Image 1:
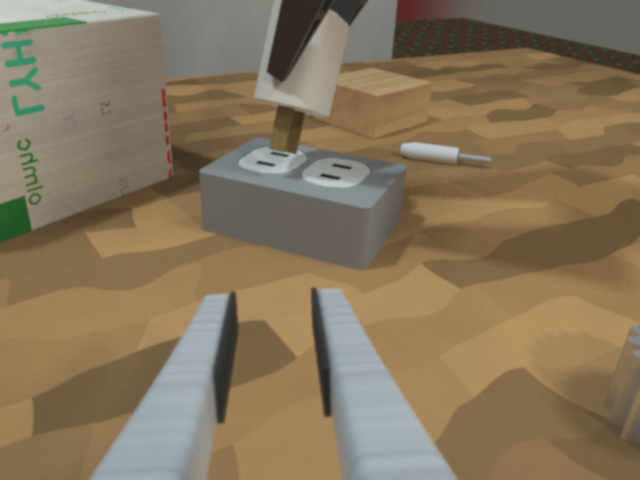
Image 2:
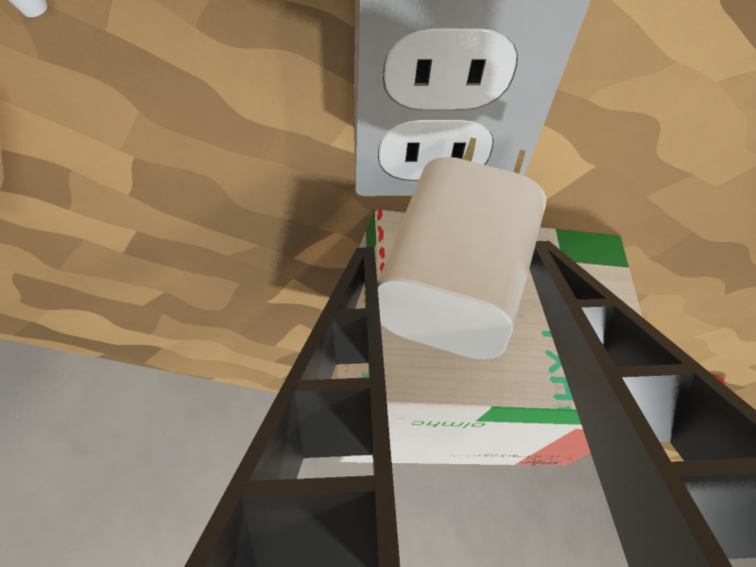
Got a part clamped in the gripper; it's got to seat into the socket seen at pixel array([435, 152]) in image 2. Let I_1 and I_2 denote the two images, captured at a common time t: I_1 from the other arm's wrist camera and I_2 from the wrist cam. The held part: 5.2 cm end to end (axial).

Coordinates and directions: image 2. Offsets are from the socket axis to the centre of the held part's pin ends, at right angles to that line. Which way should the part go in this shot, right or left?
It should go left.
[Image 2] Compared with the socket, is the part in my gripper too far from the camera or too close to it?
It's too close to the camera.
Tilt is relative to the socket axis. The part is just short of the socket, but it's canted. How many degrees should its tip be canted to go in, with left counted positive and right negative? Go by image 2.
+20°
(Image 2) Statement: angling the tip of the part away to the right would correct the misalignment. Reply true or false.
false
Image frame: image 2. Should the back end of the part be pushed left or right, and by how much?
Right, 20°
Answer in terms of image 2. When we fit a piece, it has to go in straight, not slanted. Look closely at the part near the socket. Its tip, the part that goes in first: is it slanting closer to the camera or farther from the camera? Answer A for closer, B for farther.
B
